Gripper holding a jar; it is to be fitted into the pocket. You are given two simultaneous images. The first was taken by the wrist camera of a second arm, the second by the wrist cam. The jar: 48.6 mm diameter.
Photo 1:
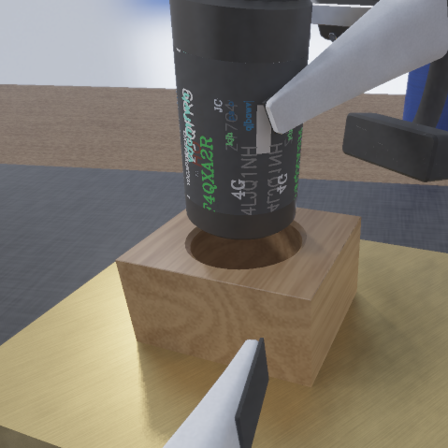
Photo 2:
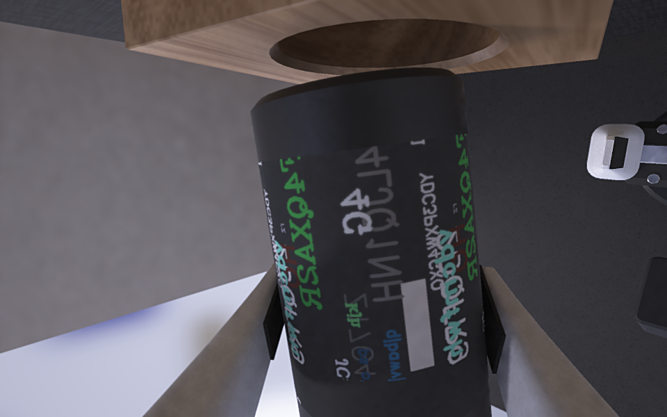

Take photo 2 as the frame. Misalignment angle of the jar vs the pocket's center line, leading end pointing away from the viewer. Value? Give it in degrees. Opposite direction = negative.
1

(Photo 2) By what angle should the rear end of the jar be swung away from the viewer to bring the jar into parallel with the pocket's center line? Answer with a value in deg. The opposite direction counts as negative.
1

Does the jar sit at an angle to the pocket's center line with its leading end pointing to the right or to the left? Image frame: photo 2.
left

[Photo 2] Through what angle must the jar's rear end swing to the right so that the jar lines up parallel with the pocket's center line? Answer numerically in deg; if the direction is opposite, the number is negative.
-7

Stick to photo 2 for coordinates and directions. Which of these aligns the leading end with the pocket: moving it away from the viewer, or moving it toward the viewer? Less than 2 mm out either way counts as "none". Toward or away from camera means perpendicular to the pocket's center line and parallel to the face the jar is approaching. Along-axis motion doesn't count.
away
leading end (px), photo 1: (241, 212)
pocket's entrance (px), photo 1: (246, 237)
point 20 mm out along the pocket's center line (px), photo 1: (242, 195)
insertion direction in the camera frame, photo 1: [0.01, 0.85, 0.53]
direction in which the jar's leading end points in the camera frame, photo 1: [-0.09, 0.80, 0.60]
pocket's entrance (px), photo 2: (384, 55)
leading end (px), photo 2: (353, 92)
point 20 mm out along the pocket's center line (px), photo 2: (383, 141)
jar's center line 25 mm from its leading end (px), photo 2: (366, 197)
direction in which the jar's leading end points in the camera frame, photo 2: [-0.13, -0.98, -0.14]
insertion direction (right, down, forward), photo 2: [-0.01, -0.99, -0.16]
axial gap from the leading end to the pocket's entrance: 8.6 mm
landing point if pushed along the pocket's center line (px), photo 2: (353, 53)
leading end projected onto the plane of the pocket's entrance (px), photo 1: (243, 229)
